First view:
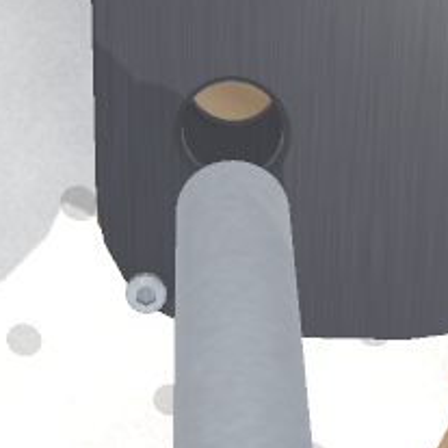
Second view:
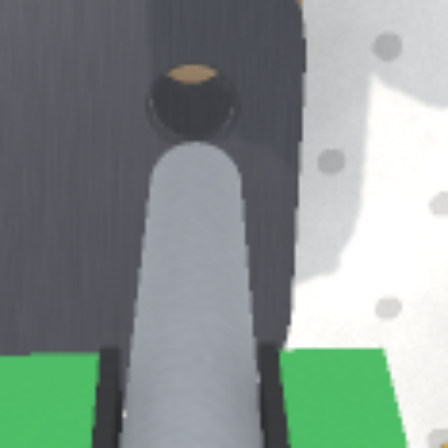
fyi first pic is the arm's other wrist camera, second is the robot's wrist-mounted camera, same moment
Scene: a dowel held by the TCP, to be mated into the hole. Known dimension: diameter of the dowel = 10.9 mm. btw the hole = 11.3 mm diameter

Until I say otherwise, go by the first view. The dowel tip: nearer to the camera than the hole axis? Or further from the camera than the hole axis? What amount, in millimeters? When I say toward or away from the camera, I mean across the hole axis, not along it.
0 mm
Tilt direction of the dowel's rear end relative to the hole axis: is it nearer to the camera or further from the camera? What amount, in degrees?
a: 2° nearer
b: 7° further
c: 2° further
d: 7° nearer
b
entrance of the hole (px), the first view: (232, 133)
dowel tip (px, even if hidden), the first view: (232, 209)
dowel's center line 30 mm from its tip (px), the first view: (239, 368)
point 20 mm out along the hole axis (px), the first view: (232, 190)
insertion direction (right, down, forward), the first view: [-0.08, -0.47, 0.88]
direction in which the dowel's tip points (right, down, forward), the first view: [-0.10, -0.58, 0.81]
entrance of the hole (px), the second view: (193, 106)
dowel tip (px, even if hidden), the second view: (195, 184)
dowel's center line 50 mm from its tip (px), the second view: (193, 340)
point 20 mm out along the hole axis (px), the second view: (195, 163)
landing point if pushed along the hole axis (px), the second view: (193, 107)
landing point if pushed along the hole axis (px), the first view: (232, 132)
